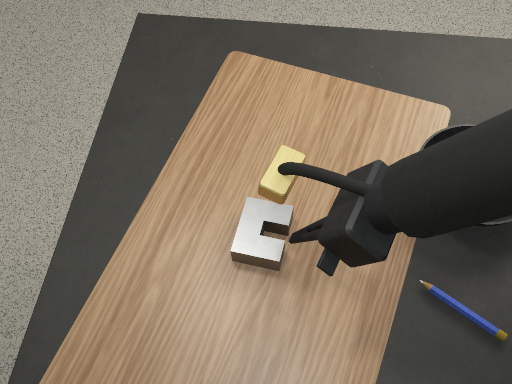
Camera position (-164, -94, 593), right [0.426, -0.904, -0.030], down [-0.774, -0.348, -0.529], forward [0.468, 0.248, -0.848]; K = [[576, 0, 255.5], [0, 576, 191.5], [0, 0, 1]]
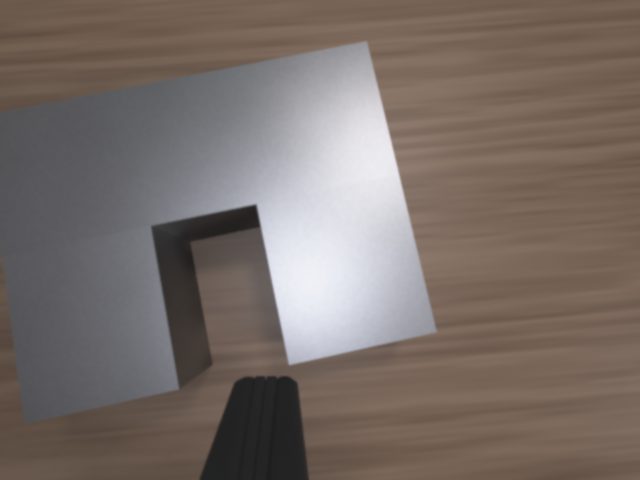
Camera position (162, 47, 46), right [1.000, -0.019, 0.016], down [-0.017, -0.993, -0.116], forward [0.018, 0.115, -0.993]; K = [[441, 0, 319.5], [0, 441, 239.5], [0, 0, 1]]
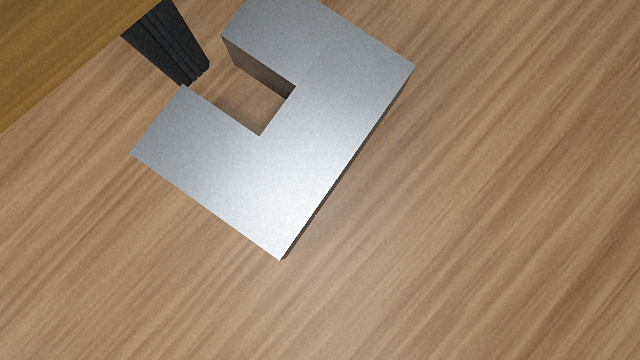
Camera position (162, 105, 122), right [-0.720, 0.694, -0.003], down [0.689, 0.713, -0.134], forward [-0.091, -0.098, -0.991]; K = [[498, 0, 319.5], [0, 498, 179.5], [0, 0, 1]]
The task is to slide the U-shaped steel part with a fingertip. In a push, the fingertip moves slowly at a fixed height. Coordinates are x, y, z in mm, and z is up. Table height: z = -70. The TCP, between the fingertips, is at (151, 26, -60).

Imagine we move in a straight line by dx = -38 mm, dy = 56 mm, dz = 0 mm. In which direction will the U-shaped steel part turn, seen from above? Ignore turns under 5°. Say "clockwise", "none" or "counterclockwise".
clockwise

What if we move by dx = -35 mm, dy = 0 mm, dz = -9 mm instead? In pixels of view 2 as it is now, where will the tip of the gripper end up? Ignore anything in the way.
(132, 379)

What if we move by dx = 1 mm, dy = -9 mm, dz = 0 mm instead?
(272, 424)

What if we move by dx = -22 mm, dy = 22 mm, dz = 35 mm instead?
(102, 288)

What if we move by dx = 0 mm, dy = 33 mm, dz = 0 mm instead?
(266, 241)
